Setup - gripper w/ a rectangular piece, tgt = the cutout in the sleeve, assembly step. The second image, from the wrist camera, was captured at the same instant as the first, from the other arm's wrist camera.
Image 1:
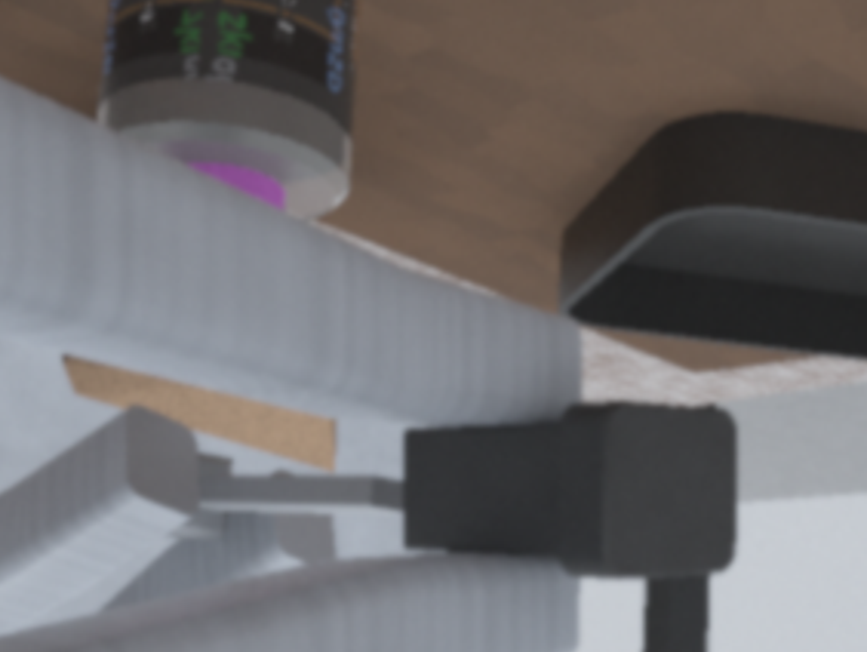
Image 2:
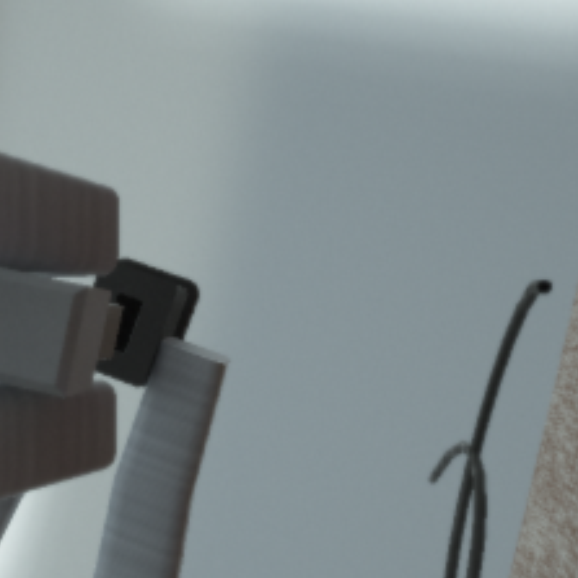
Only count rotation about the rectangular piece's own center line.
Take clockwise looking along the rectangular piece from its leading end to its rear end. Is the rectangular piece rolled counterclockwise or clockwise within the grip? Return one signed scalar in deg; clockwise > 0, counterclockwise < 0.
-11
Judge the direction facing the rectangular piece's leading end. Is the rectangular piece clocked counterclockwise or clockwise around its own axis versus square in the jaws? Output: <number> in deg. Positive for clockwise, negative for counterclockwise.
-11
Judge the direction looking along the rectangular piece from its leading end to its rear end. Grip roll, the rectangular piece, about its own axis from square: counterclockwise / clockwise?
Counterclockwise
